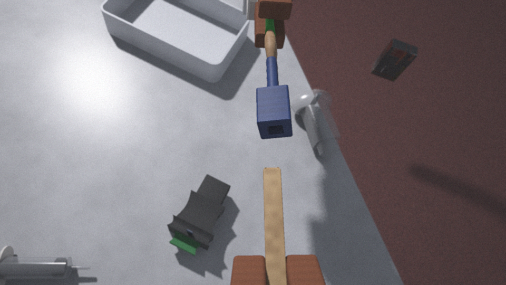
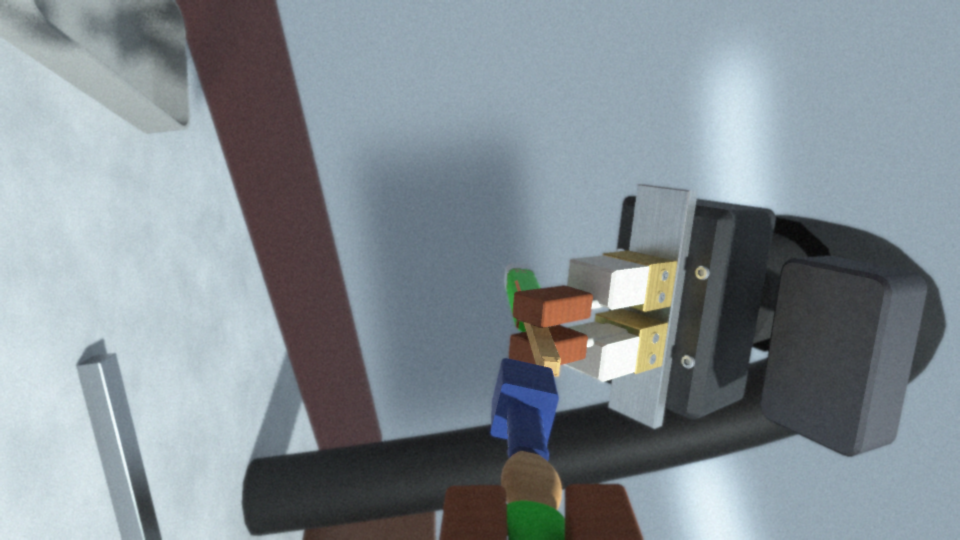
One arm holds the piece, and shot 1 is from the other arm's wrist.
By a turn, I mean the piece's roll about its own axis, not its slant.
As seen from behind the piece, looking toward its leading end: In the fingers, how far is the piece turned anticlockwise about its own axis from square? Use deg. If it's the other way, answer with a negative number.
-14
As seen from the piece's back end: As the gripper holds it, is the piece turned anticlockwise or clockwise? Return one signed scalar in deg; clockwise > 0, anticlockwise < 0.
14
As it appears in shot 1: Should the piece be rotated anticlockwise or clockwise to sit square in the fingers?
clockwise
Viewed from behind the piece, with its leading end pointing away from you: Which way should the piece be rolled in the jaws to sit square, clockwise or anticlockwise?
anticlockwise
